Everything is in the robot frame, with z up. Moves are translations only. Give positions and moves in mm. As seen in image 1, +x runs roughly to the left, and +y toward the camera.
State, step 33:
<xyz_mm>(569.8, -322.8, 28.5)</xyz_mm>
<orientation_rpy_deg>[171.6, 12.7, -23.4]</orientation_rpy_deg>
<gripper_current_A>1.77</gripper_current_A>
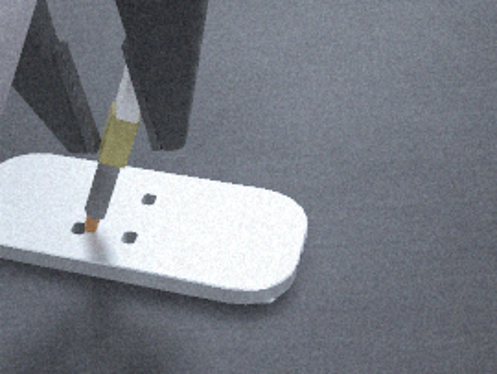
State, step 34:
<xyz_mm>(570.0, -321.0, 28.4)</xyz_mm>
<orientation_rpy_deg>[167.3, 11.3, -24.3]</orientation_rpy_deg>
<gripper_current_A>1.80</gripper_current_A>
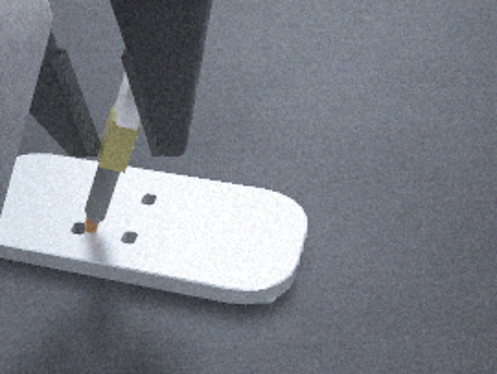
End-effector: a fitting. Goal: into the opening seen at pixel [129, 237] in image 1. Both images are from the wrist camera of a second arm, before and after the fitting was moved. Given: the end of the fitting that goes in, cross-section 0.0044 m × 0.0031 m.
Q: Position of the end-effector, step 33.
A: (569.8, -322.8, 28.5)
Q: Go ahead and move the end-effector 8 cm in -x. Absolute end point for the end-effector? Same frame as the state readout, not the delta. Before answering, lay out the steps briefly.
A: Now at (570.0, -321.0, 28.4)
Move by (-80.0, 0.0, 0.0)
x: 570.0 - 80.0 = 490.0
y: -321.0 + 0.0 = -321.0
z: 28.4 + 0.0 = 28.4
Answer: (490.0, -321.0, 28.4)
